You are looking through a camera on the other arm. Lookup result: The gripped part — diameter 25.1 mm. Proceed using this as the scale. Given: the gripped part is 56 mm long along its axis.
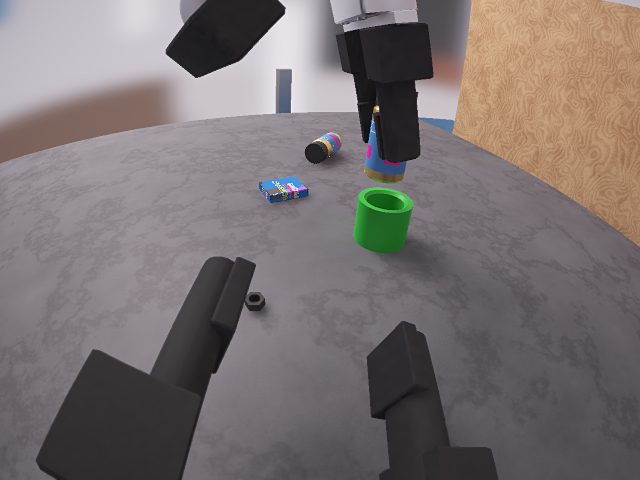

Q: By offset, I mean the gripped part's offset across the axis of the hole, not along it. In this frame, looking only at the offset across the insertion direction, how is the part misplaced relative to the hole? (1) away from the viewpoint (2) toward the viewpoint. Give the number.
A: 2
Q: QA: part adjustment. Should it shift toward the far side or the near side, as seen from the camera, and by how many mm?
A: Far side, 8 mm
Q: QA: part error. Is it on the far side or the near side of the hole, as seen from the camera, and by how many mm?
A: Near side, 8 mm
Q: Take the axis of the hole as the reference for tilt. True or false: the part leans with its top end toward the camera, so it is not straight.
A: False
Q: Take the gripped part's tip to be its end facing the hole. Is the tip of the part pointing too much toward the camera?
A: Yes
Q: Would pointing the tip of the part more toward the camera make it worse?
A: Yes
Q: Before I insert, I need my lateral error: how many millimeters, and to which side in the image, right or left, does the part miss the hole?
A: 4 mm, left
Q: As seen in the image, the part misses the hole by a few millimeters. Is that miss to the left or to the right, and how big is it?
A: To the left, 4 mm
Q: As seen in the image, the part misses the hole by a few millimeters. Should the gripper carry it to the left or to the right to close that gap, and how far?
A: To the right, 4 mm
